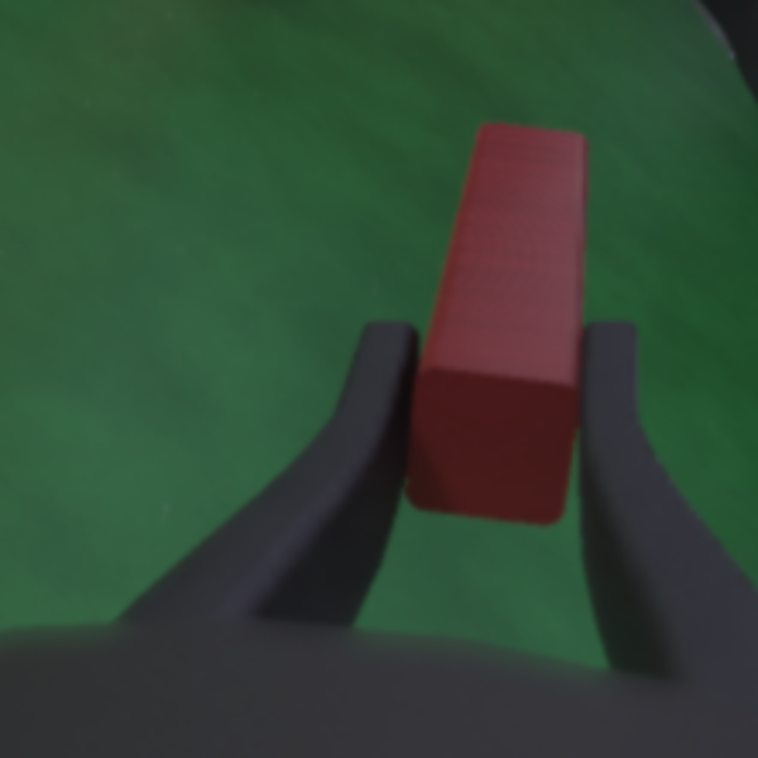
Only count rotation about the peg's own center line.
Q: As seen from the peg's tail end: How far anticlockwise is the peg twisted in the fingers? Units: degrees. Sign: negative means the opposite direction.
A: -8
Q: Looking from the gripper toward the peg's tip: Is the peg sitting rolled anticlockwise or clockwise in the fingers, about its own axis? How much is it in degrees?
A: clockwise, 8°
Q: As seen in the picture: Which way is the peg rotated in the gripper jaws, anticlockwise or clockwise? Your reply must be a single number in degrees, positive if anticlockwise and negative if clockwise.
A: -8
